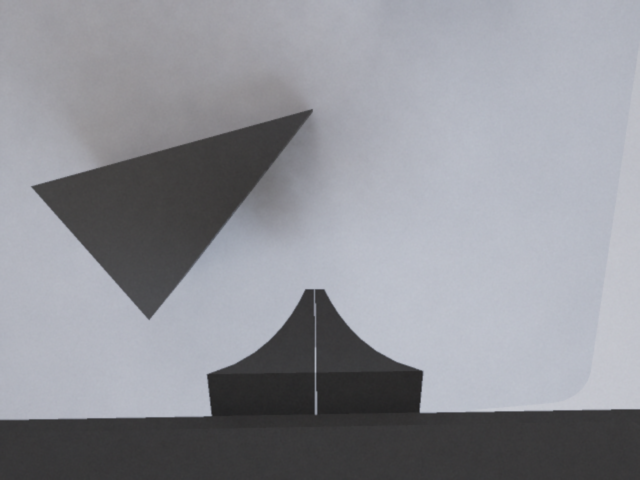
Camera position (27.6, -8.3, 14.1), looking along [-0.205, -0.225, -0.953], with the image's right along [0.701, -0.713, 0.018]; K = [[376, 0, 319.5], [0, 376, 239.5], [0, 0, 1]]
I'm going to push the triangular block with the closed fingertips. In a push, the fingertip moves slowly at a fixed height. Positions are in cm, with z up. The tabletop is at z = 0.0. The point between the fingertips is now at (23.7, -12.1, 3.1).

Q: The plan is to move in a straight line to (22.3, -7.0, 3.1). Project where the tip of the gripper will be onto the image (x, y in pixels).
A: (159, 220)

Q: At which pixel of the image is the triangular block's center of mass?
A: (182, 198)

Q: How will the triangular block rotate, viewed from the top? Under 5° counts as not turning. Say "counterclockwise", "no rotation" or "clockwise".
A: clockwise
